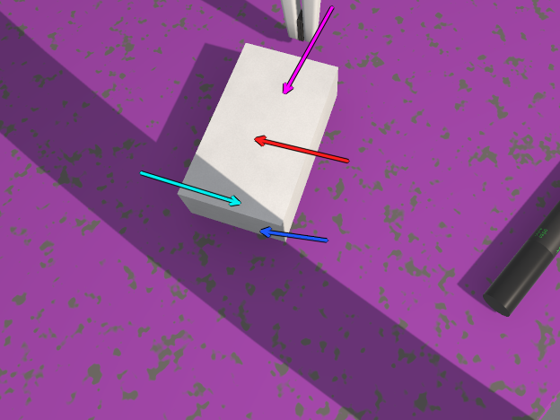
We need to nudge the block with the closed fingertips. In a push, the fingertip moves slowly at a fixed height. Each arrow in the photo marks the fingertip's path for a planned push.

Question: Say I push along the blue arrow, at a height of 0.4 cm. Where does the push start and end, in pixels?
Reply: From [326, 240] to [262, 231]

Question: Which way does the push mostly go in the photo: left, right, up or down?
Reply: left

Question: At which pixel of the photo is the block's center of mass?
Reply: [265, 139]

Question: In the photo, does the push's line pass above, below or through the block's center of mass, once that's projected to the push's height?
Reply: Below it

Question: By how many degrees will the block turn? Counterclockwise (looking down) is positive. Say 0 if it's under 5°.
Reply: -19
